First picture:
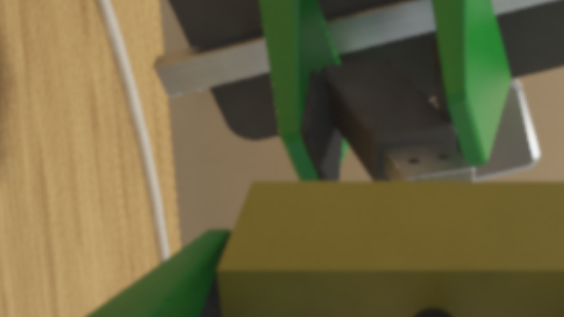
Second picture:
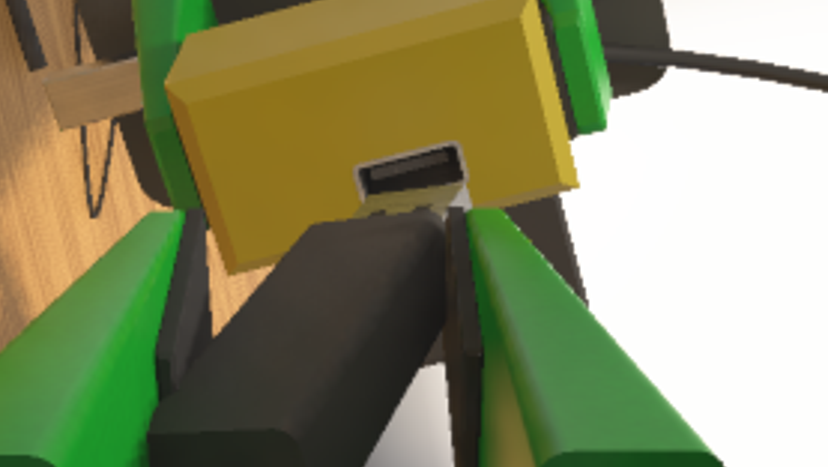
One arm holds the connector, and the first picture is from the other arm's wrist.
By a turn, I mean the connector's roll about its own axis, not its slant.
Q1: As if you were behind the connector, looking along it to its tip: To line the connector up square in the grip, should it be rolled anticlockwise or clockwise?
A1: clockwise
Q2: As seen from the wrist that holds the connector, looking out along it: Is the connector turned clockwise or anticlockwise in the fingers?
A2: anticlockwise
